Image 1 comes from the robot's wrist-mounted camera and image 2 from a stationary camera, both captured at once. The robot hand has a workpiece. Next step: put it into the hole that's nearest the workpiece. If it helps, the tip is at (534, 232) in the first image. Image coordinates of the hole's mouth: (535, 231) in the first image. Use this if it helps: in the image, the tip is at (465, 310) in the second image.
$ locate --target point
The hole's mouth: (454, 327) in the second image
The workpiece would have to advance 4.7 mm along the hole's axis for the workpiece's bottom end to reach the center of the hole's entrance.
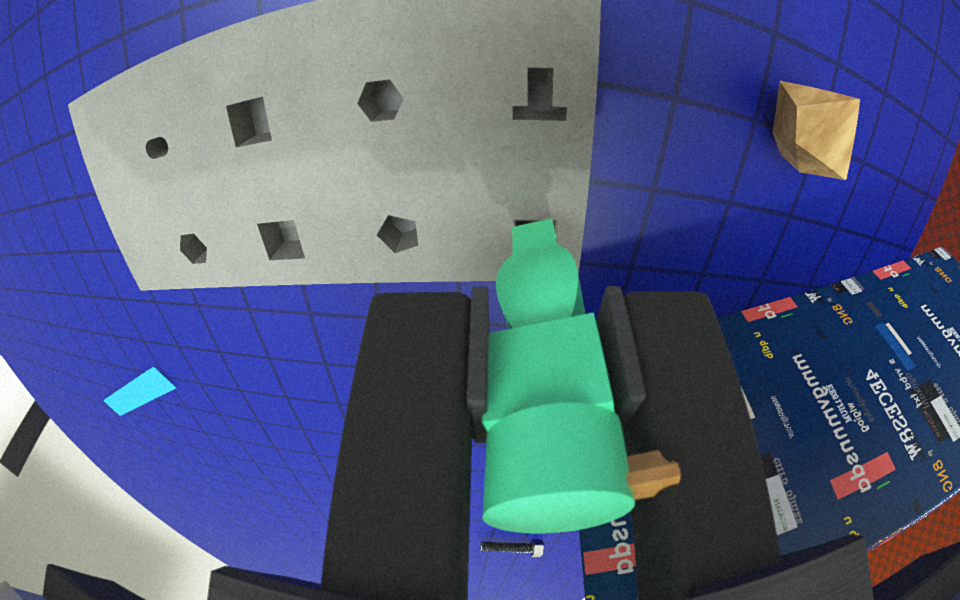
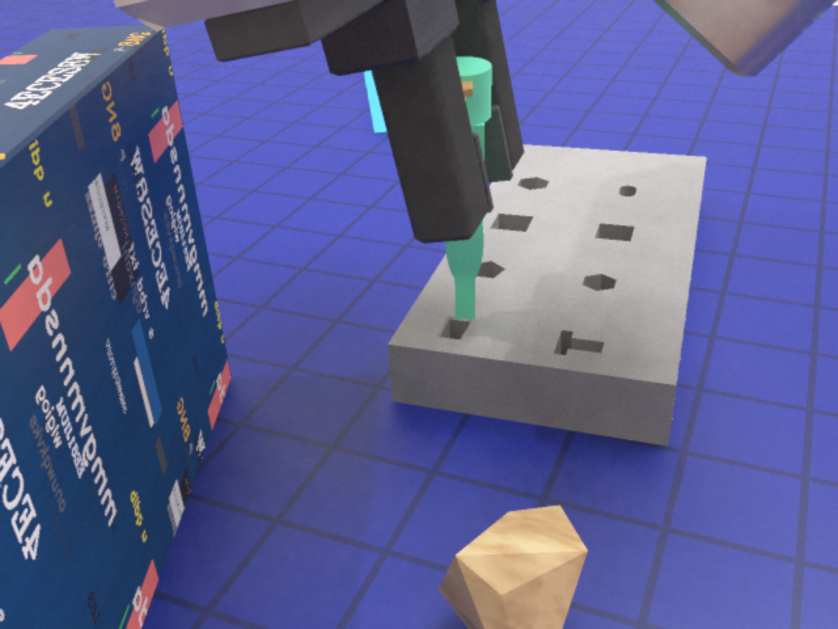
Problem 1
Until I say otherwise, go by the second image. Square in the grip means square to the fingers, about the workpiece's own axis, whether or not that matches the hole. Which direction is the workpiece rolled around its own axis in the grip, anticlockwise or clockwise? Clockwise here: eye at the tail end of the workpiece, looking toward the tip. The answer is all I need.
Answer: anticlockwise
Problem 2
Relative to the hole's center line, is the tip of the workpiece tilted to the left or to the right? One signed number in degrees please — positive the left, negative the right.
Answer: 1
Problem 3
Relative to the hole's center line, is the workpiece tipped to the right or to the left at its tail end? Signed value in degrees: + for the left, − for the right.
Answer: -1
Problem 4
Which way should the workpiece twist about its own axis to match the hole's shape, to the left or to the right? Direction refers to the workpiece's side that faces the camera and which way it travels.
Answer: left
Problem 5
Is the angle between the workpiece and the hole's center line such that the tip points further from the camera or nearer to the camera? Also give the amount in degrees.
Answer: 1° nearer
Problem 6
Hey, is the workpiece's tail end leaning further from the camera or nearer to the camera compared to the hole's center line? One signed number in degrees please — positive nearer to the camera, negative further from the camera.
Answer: -1
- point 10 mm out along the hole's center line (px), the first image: (539, 256)
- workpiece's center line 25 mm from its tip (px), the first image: (543, 311)
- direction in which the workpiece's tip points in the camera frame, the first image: [0.04, -0.63, 0.77]
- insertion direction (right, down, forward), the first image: [0.02, -0.63, 0.77]
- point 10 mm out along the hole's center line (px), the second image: (453, 291)
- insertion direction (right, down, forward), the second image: [0.05, 0.86, 0.52]
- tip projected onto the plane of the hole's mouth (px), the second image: (465, 327)
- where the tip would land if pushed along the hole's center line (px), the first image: (532, 221)
